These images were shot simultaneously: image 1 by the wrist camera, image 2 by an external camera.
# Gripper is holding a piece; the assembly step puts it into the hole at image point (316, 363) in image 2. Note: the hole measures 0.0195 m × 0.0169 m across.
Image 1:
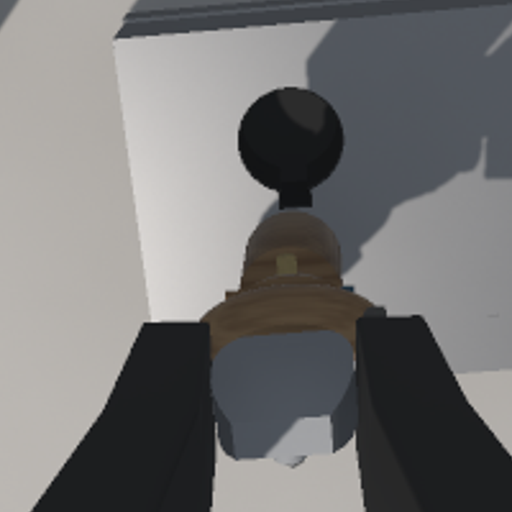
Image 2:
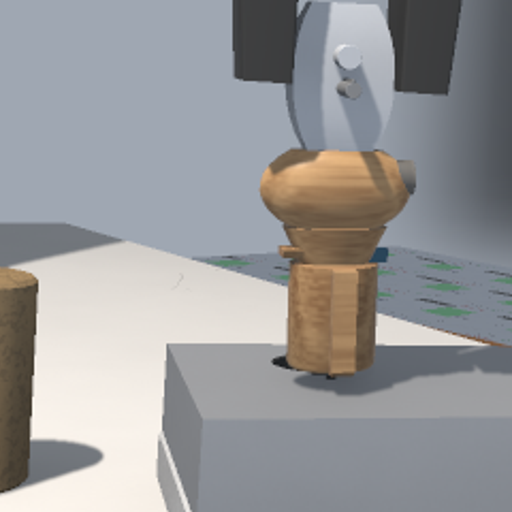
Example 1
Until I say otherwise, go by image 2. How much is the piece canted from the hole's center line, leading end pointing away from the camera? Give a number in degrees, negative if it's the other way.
1
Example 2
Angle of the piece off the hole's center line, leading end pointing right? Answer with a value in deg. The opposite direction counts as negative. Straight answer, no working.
2
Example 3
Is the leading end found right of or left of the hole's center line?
right
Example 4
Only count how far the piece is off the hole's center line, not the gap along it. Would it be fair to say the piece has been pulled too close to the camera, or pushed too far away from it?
pulled
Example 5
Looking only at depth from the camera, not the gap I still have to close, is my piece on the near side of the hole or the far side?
It's on the near side.
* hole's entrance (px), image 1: (290, 141)
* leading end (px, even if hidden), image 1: (293, 256)
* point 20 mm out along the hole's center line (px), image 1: (292, 171)
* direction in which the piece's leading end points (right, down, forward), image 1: [0.03, -0.44, 0.90]
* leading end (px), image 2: (330, 363)
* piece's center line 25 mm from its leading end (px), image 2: (334, 230)
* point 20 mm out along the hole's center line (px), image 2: (323, 263)
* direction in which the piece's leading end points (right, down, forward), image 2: [-0.05, 0.99, 0.10]
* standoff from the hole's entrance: 3.8 mm
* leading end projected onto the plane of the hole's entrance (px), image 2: (329, 384)
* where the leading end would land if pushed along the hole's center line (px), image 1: (292, 249)
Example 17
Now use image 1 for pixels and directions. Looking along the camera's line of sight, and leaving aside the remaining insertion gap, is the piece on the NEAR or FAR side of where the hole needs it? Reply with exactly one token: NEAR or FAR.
FAR
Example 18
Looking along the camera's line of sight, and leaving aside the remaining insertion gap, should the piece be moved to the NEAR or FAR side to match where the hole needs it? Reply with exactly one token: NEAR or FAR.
NEAR
